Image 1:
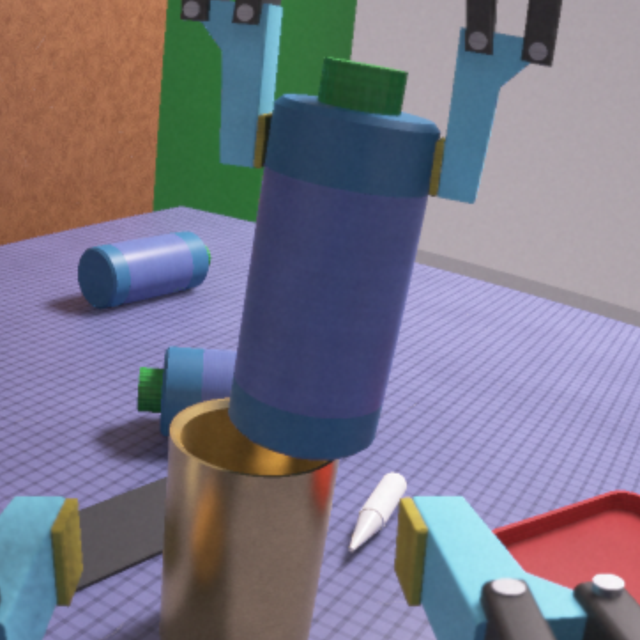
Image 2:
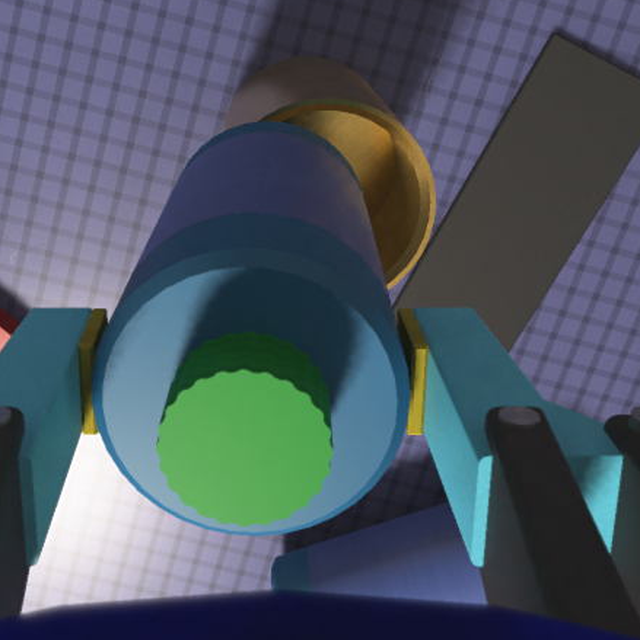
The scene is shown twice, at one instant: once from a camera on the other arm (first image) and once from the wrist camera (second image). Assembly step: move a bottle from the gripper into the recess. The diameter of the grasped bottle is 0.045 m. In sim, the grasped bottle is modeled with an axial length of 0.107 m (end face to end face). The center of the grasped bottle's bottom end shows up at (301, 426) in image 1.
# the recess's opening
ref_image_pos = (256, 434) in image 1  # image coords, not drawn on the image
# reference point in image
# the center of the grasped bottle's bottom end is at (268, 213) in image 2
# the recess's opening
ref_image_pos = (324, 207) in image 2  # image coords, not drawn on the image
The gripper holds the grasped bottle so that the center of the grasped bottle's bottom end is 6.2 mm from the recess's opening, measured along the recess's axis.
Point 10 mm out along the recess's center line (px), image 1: (259, 404)
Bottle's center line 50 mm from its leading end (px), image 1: (330, 267)
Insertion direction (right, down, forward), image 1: [-0.09, 0.89, 0.44]
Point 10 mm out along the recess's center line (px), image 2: (328, 219)
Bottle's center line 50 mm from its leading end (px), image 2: (260, 289)
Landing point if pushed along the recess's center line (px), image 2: (267, 206)
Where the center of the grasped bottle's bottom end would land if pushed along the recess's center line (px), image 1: (298, 444)
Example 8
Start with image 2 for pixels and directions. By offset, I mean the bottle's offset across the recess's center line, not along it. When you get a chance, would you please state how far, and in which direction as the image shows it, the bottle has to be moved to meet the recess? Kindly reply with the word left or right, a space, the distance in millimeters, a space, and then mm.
right 13 mm
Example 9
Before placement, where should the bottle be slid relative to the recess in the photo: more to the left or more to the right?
It should be slid more to the right.
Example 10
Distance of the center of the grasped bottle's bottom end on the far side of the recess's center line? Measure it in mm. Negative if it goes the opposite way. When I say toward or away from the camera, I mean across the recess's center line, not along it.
-3
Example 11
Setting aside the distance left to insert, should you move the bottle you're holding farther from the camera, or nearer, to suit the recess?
Farther
